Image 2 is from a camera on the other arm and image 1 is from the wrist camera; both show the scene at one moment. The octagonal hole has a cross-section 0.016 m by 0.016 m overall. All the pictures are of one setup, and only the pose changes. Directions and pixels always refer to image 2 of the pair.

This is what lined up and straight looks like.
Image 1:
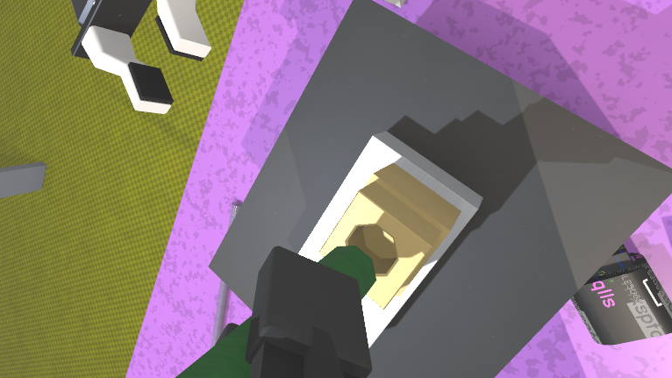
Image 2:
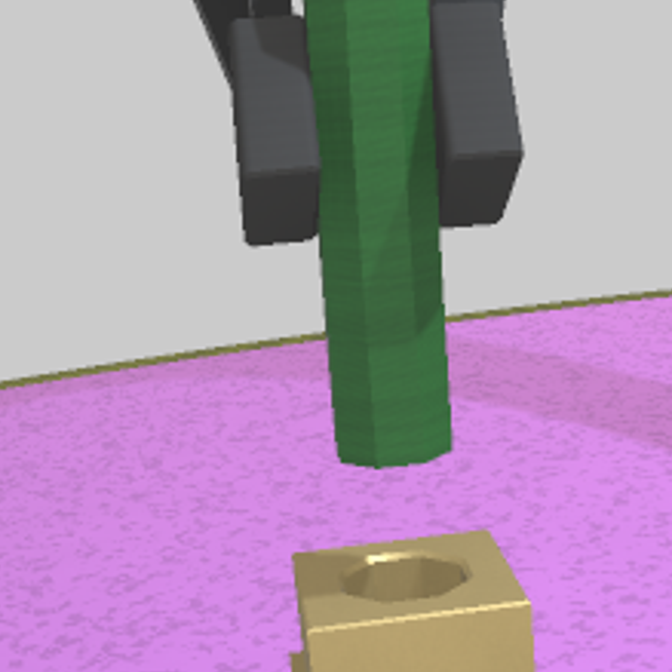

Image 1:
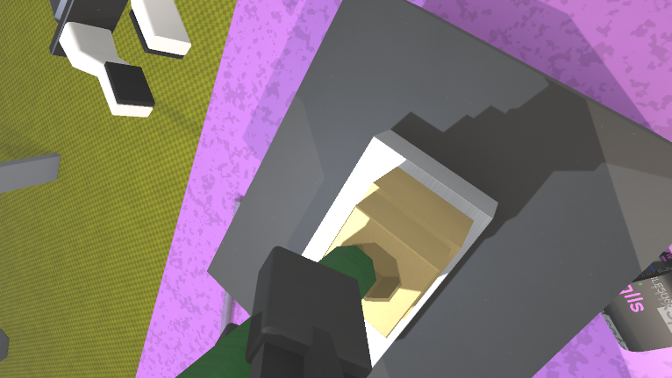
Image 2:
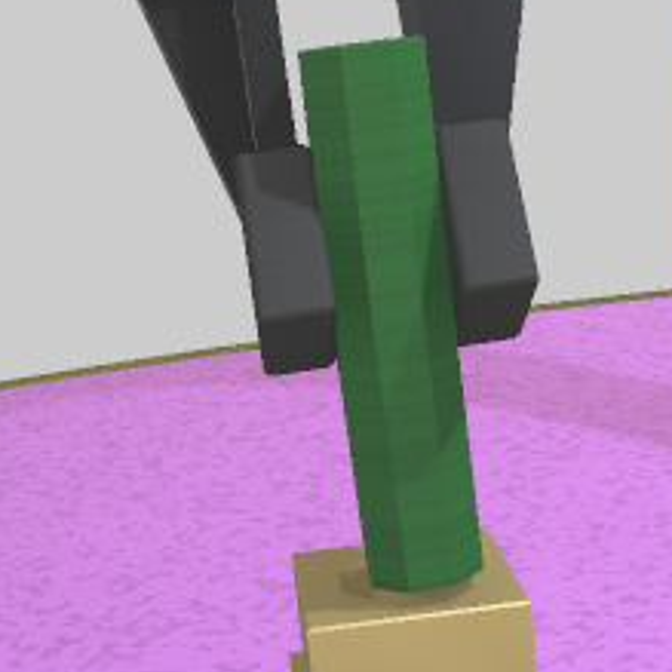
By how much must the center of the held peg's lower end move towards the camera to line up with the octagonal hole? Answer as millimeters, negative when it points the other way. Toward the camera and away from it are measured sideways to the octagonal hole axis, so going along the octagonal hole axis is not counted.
-4.3
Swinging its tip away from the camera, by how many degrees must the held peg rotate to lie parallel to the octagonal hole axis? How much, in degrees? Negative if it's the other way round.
0
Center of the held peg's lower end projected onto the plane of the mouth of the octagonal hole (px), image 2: (426, 585)

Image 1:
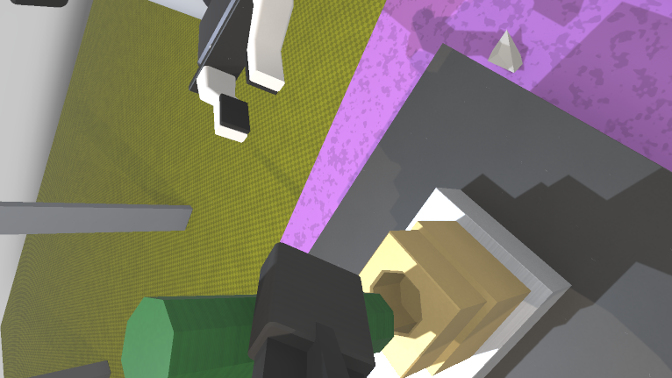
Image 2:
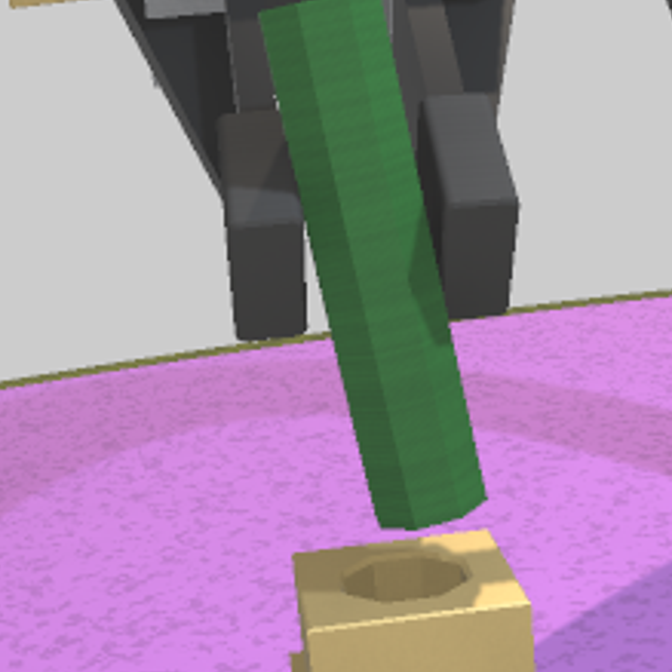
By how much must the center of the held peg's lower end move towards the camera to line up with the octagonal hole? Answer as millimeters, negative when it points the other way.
1.7
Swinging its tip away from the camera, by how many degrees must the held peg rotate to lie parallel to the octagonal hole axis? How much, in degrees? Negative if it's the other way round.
-1
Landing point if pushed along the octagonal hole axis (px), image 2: (435, 568)

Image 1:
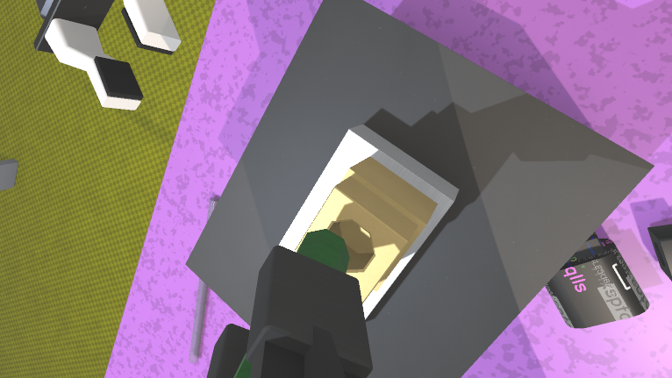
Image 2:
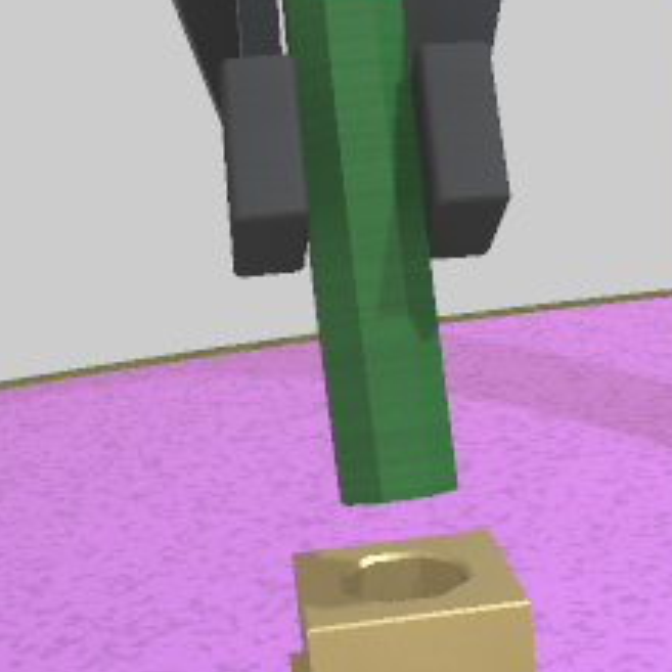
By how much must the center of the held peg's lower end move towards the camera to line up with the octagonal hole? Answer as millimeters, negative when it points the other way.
-3.8
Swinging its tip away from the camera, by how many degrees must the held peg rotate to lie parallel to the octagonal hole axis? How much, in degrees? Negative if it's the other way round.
13
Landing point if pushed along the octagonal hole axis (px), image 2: (406, 585)
